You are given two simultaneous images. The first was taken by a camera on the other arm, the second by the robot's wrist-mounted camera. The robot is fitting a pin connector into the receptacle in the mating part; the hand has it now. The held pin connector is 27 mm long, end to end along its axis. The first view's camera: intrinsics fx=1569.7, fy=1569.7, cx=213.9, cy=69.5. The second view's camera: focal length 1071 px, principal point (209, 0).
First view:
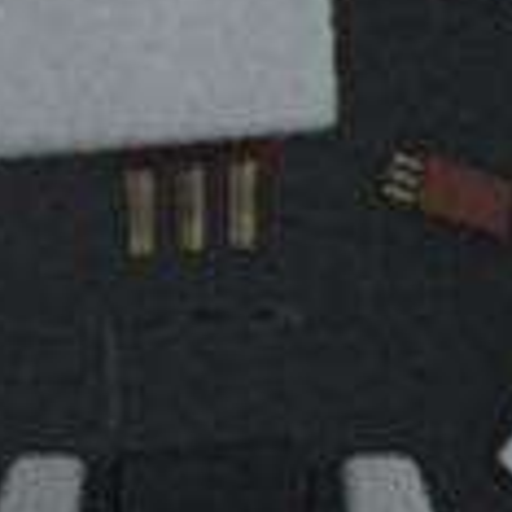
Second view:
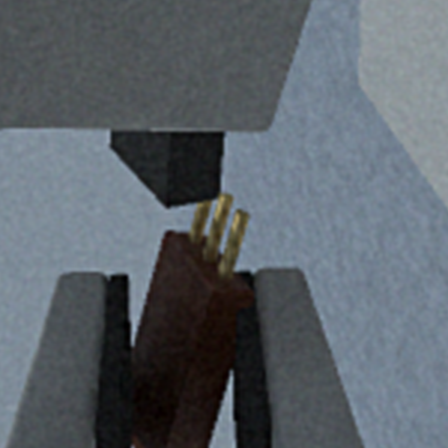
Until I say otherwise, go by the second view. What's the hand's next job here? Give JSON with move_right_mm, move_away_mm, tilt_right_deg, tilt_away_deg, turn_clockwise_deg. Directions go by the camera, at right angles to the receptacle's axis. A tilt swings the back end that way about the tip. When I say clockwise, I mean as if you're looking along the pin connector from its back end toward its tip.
{"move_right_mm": -6.0, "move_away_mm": -3.4, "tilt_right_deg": 11, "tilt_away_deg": 6, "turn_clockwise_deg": 4}
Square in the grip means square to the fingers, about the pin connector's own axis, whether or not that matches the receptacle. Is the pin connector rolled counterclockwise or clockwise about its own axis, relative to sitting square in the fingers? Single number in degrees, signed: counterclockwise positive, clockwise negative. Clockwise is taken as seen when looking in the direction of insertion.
-22
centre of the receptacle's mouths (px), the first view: (205, 317)
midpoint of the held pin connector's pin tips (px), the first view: (191, 245)
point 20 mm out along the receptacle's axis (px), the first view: (192, 6)
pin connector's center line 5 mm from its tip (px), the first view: (190, 177)
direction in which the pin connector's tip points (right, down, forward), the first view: [0.01, 0.95, 0.30]
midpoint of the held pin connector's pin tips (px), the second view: (226, 195)
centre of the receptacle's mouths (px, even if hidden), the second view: (162, 175)
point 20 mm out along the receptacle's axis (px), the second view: (149, 368)
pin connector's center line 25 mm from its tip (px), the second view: (159, 430)
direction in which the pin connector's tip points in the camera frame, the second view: [0.26, -0.95, -0.19]
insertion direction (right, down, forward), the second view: [0.07, -0.95, -0.29]
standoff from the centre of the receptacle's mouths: 3.3 mm
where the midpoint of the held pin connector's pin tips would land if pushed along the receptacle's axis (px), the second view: (229, 163)
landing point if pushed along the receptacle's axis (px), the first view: (193, 292)
